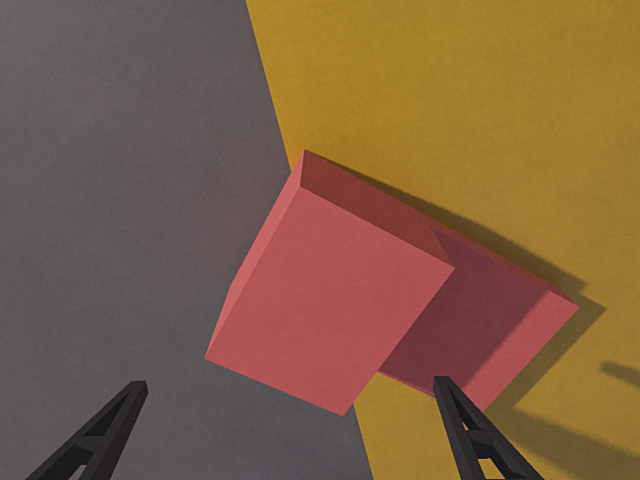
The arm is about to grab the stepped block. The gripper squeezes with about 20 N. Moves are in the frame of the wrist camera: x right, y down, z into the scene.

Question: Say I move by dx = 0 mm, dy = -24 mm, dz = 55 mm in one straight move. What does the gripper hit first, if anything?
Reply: The stepped block

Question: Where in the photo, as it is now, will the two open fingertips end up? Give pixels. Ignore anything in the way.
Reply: (202, 277) and (395, 274)

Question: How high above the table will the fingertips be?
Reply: -5 mm
